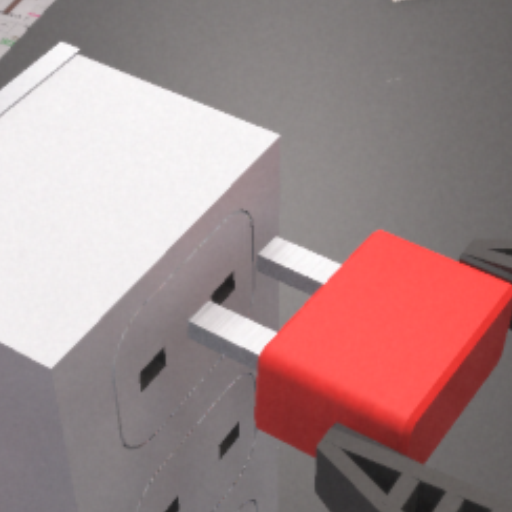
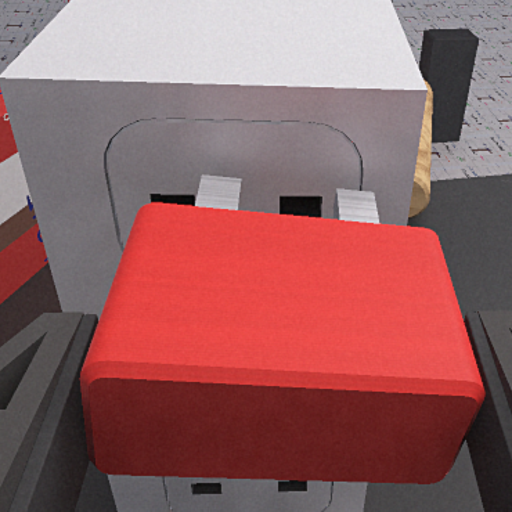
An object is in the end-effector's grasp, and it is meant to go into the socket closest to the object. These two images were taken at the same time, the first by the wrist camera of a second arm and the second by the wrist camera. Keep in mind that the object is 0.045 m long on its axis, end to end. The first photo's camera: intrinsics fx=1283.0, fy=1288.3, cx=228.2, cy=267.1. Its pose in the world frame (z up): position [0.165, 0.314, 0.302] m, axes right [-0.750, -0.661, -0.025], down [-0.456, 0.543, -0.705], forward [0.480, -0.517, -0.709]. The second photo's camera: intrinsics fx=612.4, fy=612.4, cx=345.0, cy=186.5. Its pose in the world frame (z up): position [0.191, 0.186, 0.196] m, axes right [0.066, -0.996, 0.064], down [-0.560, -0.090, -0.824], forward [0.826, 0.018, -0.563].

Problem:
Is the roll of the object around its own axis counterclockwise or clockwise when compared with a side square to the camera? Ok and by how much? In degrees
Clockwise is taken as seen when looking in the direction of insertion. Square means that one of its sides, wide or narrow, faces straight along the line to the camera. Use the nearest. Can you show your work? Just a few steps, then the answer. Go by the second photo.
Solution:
Across its tip, its midline runs from [201, 183] to [371, 200]
Square to the camera, that would run from [201, 190] to [372, 192]
So it's rolled about 6° clockwise
Final answer: clockwise, 6 deg

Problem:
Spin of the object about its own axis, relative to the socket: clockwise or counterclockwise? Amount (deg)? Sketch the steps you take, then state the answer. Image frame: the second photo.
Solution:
Across its tip, its midline runs from [201, 183] to [371, 200]
Matched to the socket, that would run from [201, 190] to [372, 192]
So it's rolled about 6° clockwise
Final answer: clockwise, 6 deg

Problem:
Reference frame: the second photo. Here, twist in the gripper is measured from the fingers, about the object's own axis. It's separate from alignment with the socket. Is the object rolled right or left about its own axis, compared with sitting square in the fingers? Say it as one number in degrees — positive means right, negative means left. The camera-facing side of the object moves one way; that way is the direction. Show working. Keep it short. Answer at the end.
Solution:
Across its tip, its midline runs from [201, 183] to [371, 200]
Square in the fingers, that would run from [201, 190] to [372, 192]
So it's rolled about 6° right
Final answer: +6

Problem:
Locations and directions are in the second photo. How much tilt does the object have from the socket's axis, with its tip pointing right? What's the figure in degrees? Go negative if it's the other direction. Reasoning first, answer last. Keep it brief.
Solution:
Tip at [288, 191]
30 mm back along its center line: [286, 327]
If it were straight, that would be at [286, 327]
The difference has a component of 0.0 px right
At about 7.92 px/mm, that's 0.0 / 7.92 = 0.0 mm
Its tail end leans asin(0.0 / 30) = 0° that way
Final answer: 0

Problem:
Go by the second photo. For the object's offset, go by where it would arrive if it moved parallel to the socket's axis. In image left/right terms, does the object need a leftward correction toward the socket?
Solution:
Yes

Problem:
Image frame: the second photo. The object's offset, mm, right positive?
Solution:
8.3 mm

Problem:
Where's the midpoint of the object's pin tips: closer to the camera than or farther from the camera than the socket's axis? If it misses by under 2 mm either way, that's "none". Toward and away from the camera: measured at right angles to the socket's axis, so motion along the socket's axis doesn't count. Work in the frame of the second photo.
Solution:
closer

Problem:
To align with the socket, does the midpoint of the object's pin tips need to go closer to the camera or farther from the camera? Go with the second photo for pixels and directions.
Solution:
farther
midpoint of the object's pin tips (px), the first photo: [231, 284]
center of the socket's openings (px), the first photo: [189, 329]
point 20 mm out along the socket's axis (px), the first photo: [283, 375]
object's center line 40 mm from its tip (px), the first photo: [431, 377]
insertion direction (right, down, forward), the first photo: [-0.83, -0.38, 0.41]
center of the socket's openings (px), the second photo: [237, 207]
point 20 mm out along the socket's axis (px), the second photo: [227, 287]
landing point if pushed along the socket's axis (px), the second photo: [288, 180]
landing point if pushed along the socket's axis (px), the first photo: [215, 276]
